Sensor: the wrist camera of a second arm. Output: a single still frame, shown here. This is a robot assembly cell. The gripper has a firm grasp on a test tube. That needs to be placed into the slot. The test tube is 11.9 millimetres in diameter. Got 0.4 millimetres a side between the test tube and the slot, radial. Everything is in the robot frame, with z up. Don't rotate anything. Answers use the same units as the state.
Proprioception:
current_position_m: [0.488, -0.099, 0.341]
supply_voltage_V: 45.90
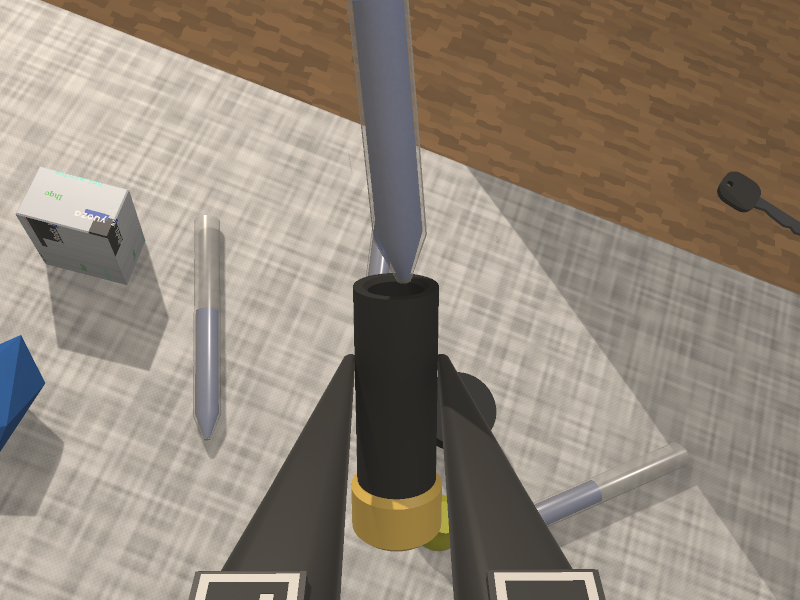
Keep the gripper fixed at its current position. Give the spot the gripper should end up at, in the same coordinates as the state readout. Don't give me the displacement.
[0.488, -0.099, 0.341]
